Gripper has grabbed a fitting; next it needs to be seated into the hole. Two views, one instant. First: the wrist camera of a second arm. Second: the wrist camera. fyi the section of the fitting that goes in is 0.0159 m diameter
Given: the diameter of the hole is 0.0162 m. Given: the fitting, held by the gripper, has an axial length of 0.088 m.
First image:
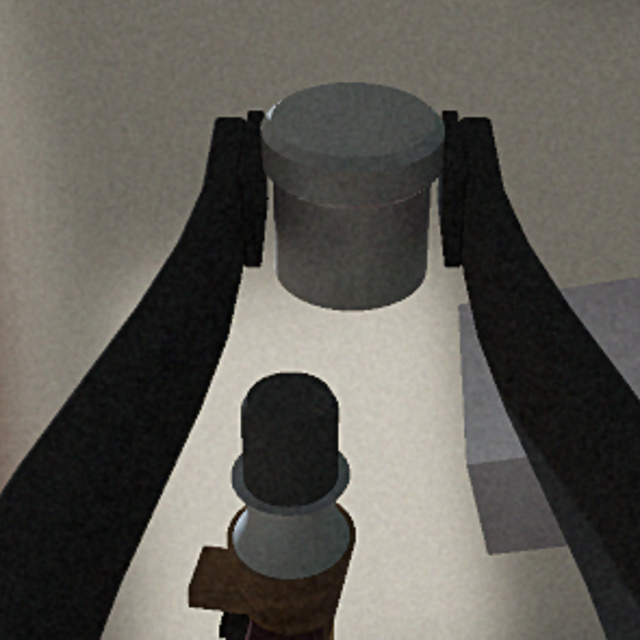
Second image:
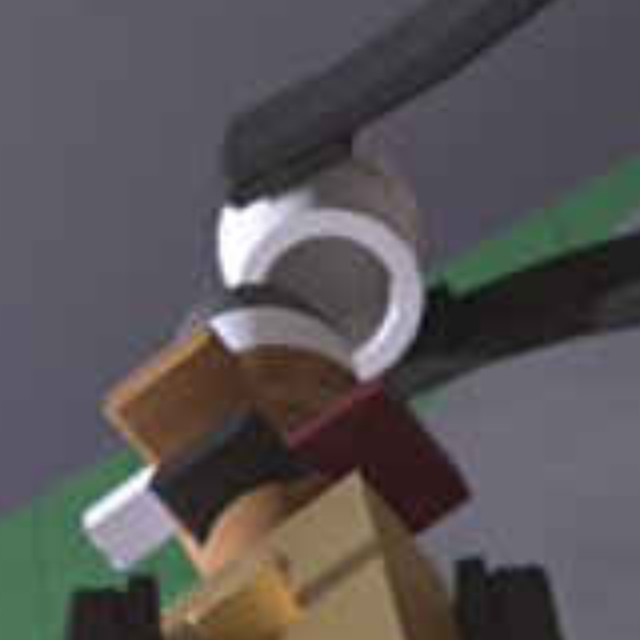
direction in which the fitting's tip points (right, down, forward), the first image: [0.01, -0.92, -0.39]

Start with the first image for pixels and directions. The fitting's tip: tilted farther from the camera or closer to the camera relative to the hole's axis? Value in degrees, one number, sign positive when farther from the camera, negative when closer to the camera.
4

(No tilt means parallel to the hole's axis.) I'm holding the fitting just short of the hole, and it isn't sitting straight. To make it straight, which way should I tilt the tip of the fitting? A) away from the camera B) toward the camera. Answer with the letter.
B
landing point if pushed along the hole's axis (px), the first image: (287, 245)
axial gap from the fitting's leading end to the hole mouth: 0.0289 m
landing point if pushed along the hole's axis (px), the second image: (250, 253)

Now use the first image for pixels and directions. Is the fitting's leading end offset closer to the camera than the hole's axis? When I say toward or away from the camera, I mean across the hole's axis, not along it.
no

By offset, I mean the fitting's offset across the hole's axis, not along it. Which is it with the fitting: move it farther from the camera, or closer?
Move it closer to the camera, 5.3 mm.
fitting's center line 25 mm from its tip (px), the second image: (268, 443)
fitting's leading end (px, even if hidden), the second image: (251, 348)
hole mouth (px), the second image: (327, 300)
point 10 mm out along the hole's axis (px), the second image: (330, 332)
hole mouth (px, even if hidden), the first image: (350, 265)
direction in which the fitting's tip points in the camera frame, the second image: [-0.07, -0.44, 0.90]
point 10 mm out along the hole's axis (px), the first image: (350, 321)
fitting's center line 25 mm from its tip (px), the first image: (291, 519)
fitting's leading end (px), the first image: (289, 397)
